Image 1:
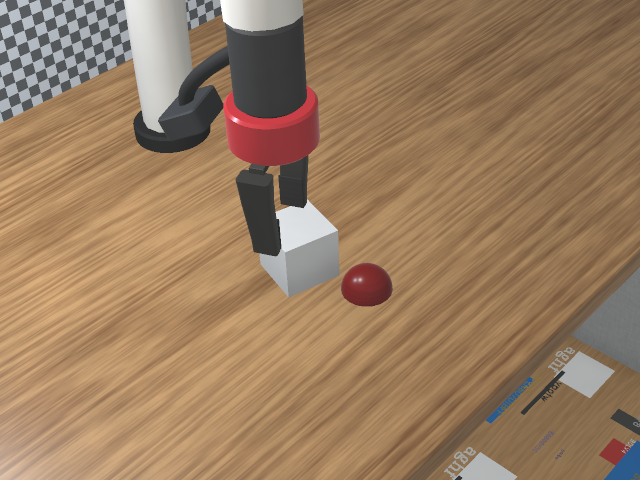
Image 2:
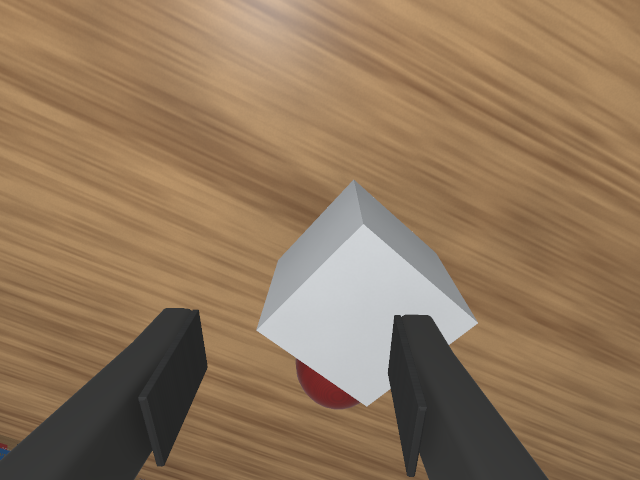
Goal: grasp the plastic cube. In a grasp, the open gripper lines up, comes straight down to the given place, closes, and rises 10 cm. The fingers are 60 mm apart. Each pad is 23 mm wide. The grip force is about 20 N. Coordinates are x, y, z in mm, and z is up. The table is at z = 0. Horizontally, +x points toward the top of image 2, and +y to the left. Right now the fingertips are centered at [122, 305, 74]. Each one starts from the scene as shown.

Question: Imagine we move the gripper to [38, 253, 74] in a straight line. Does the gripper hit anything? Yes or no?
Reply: No

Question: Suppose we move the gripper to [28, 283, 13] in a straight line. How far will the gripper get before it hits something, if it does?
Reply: About 31 mm

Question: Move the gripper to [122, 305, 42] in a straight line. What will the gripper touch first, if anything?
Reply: The plastic cube

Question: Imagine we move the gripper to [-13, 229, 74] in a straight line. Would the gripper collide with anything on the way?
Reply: No

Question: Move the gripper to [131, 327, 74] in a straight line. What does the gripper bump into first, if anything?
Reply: Nothing
